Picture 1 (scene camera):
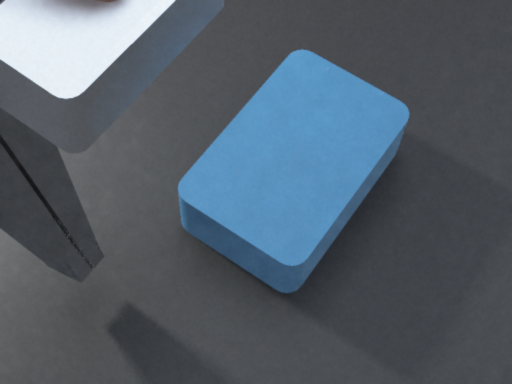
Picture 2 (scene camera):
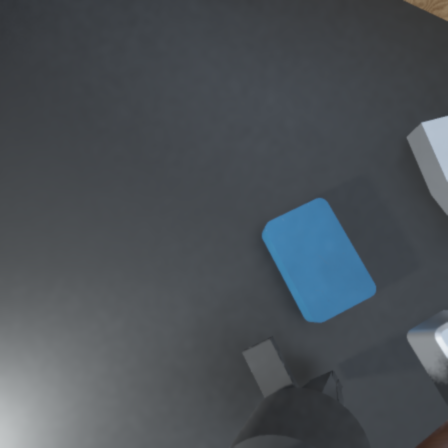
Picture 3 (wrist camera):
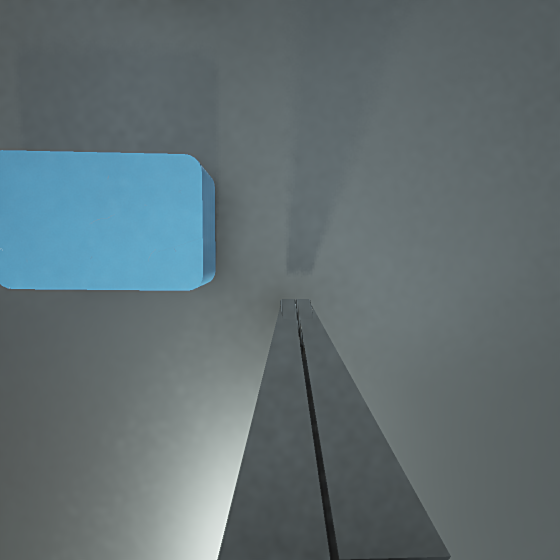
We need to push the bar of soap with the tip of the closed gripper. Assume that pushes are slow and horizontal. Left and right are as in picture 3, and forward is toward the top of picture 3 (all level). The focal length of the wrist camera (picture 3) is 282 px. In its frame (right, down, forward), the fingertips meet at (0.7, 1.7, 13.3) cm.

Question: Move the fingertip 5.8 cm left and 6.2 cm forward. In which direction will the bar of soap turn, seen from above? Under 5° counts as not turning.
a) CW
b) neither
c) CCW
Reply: c
